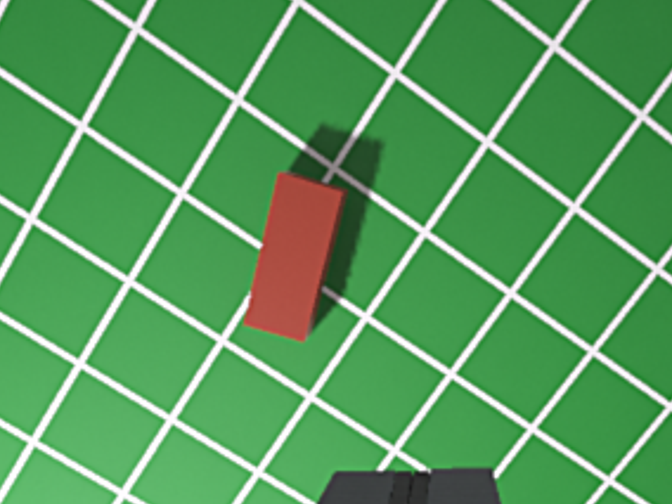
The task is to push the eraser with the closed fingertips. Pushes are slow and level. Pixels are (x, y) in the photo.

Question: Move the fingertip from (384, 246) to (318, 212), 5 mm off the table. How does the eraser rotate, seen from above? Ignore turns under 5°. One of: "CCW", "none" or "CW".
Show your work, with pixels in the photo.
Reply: In the photo, it goes mostly left.
The center of mass is at (295, 257).
The push's line passes above the center of mass.
Pushing left, above the center of mass, turns it counterclockwise.
Answer: CCW
